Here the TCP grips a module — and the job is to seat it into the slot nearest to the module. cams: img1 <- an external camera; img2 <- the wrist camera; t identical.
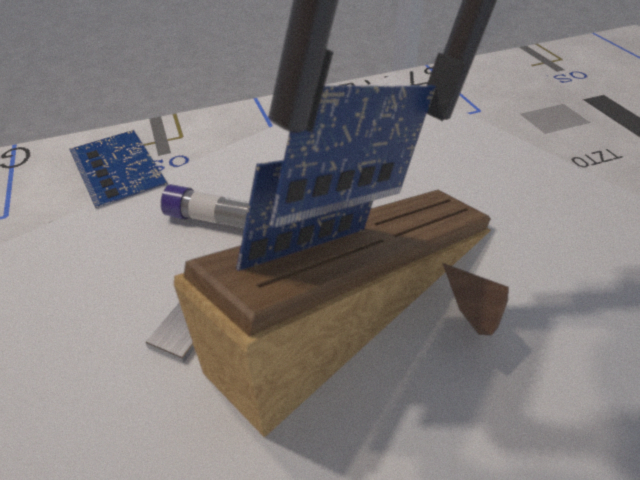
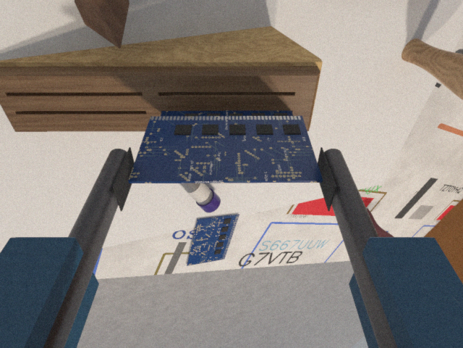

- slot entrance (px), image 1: (328, 260)
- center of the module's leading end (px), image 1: (343, 207)
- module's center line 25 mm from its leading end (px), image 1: (359, 152)
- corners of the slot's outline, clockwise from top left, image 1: (258, 283), (379, 239), (382, 241), (262, 286)
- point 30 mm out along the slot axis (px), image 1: (345, 200)
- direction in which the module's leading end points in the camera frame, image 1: [-0.23, 0.85, 0.47]
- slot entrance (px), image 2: (226, 94)
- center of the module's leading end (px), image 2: (226, 117)
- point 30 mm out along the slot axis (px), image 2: (226, 120)
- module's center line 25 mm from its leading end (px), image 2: (226, 144)
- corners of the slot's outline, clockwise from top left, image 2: (160, 92), (292, 92), (292, 95), (160, 95)
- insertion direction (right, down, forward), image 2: [0.00, -0.66, 0.75]
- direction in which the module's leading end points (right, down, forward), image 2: [-0.01, -0.67, 0.75]
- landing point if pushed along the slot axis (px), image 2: (226, 94)
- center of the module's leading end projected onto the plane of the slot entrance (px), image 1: (328, 260)

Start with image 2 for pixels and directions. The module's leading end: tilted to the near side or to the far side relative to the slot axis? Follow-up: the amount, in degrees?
0 deg

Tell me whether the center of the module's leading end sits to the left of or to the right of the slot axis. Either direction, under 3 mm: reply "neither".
neither

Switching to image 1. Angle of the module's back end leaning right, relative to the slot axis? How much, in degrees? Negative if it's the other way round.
0
